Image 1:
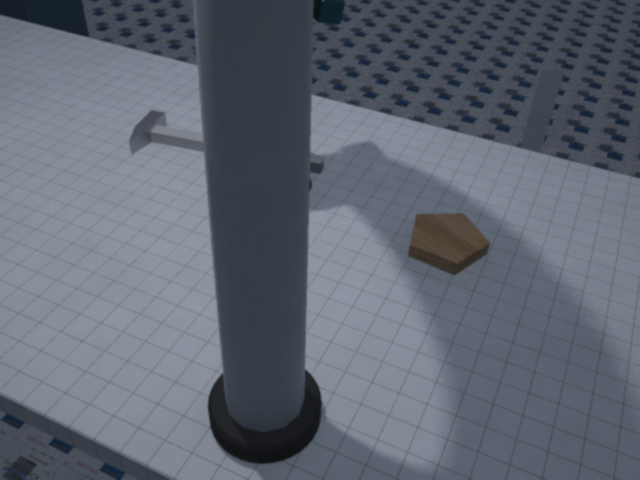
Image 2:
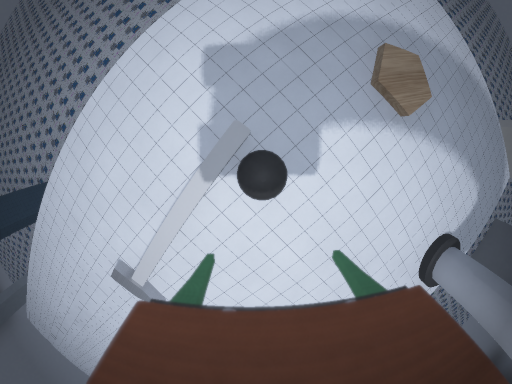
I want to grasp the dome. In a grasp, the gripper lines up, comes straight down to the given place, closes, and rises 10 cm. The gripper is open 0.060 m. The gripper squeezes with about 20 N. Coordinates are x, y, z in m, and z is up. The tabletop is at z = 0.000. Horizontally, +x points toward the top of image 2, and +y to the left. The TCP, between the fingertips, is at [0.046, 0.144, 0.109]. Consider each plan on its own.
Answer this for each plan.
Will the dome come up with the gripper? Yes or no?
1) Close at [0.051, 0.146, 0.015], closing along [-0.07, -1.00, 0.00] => No
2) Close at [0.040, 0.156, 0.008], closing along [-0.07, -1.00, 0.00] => No
